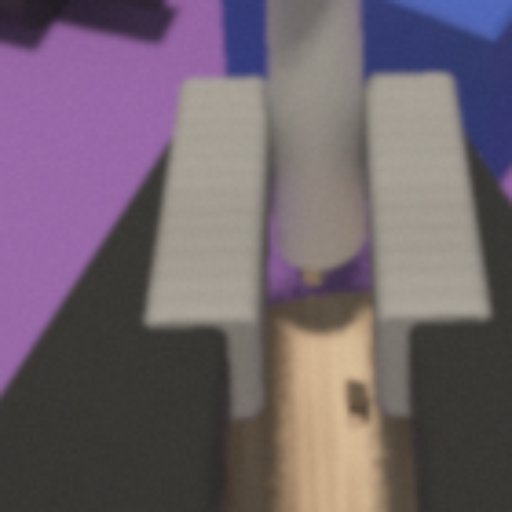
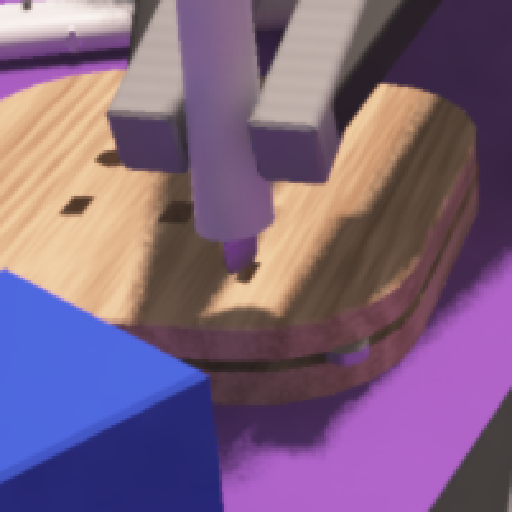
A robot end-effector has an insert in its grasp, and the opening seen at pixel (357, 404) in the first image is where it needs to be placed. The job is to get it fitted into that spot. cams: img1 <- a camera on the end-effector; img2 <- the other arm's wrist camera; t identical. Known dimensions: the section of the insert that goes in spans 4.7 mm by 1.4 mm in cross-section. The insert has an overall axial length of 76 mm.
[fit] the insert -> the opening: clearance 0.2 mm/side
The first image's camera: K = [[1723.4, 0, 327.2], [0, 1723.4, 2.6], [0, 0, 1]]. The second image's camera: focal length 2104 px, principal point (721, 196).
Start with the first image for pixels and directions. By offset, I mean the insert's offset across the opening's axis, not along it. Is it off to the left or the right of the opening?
left

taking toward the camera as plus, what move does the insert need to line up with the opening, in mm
+9.5 mm

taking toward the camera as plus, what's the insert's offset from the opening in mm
-9.5 mm

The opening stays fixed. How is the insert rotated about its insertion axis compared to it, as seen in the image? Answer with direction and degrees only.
clockwise 28 degrees
